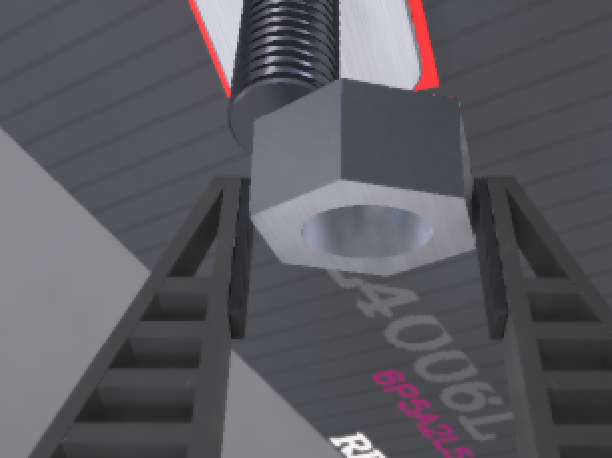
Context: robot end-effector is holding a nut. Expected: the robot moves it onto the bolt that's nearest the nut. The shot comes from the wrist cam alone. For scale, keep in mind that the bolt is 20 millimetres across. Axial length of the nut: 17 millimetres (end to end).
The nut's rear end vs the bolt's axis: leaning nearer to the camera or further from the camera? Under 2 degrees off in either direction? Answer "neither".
further
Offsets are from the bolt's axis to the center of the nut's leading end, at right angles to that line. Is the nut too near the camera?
Yes
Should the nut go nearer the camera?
No
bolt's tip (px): (283, 123)
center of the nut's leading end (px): (365, 137)
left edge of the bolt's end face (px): (231, 123)
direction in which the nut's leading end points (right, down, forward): [0.02, -0.87, 0.49]
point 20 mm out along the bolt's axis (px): (278, 204)
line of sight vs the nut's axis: 60.3 degrees
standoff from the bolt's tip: 8.7 mm
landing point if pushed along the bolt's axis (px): (364, 104)
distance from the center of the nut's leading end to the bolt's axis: 14.5 mm
